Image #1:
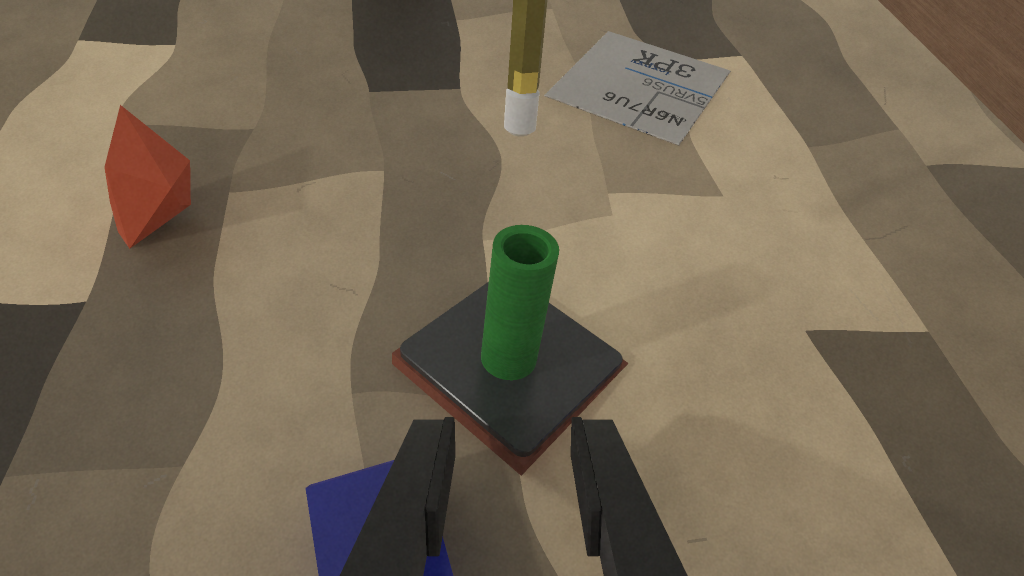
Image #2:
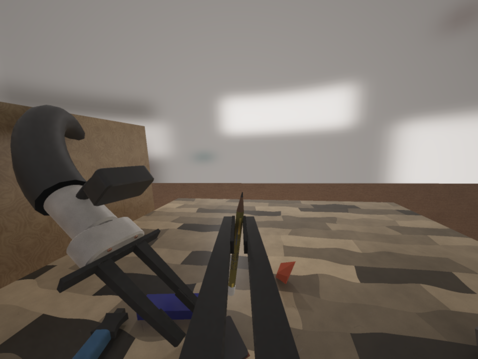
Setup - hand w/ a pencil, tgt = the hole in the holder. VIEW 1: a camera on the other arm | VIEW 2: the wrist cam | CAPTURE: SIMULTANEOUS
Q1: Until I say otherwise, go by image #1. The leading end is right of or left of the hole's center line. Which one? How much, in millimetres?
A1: Left, 5.2 mm
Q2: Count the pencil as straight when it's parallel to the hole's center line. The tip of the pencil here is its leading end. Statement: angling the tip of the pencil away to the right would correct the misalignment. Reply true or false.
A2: false
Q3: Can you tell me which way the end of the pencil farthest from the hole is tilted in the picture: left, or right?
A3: Left
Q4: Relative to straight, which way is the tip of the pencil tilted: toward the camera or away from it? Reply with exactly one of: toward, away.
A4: toward
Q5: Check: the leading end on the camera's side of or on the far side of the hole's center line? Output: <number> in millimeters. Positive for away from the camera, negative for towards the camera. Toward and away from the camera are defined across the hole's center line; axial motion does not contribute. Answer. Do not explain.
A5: 13.5
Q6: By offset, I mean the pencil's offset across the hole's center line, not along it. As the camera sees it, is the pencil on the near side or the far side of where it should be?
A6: the far side
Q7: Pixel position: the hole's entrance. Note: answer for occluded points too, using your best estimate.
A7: [526, 246]
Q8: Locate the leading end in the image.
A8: [519, 130]
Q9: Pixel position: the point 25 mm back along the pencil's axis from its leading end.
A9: [529, 17]
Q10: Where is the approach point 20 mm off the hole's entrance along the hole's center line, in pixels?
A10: [537, 177]
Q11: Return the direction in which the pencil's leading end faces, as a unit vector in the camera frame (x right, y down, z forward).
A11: [-0.07, 0.75, 0.65]
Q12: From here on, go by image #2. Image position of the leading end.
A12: [230, 293]
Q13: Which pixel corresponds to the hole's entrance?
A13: [216, 310]
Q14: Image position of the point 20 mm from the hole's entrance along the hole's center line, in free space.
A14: [215, 294]
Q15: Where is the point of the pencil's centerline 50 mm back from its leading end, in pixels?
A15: [235, 248]
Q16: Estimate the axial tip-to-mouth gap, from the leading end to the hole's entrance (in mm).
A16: 22.2 mm
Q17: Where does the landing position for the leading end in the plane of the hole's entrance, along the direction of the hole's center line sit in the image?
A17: [230, 311]
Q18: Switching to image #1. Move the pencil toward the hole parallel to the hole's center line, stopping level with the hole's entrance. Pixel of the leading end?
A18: [510, 207]
